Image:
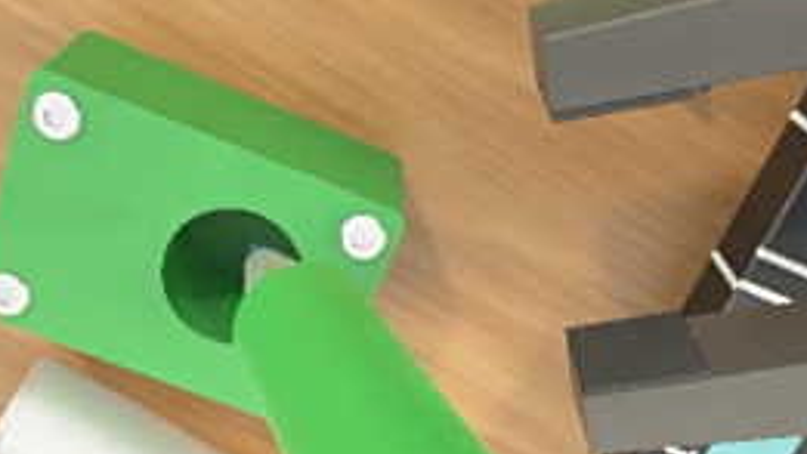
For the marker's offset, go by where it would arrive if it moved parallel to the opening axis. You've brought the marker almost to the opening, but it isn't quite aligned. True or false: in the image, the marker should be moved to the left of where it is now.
True

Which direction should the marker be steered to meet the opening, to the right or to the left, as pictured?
It should be steered to the left.

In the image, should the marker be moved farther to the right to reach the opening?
No

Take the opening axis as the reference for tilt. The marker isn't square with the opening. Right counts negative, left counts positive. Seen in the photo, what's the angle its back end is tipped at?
-14°

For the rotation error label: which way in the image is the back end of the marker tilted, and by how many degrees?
Right, 14°

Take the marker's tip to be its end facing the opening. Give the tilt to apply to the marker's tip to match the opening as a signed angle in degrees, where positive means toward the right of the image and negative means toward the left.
+14°

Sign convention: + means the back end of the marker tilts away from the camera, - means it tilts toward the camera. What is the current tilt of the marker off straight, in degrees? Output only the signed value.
-6

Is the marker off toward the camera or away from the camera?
toward the camera

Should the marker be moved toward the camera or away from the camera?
away from the camera

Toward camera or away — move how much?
9.4 mm away from the camera.
